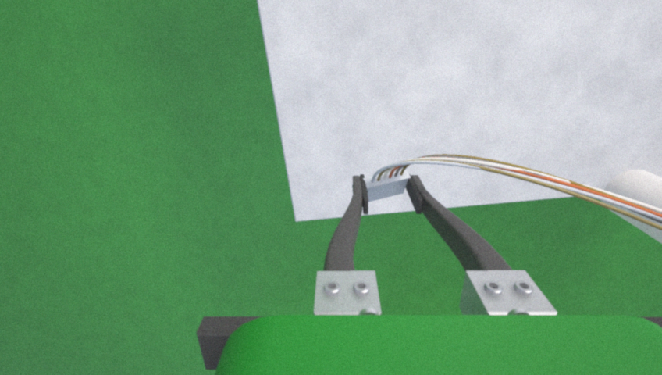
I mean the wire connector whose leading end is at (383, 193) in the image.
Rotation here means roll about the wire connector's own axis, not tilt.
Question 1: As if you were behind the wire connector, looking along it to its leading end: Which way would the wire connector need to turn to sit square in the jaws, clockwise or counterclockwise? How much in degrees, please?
clockwise, 15°
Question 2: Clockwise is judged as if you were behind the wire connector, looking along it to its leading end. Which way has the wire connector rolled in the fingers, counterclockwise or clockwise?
counterclockwise
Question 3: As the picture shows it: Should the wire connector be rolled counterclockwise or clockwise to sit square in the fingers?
clockwise
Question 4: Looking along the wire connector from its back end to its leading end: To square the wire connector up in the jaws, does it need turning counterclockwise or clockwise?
clockwise
